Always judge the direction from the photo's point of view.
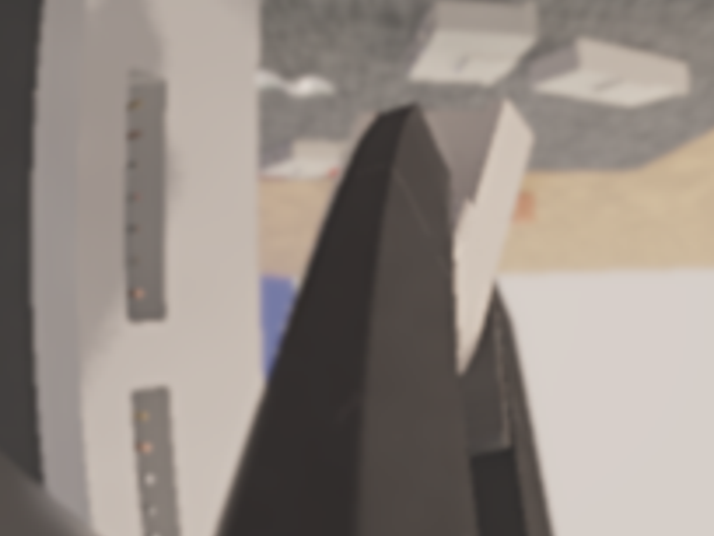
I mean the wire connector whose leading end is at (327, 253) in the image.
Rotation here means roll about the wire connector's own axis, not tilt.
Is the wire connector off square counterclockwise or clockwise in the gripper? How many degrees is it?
Counterclockwise, 20°
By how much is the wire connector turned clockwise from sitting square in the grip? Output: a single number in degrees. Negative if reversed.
-20
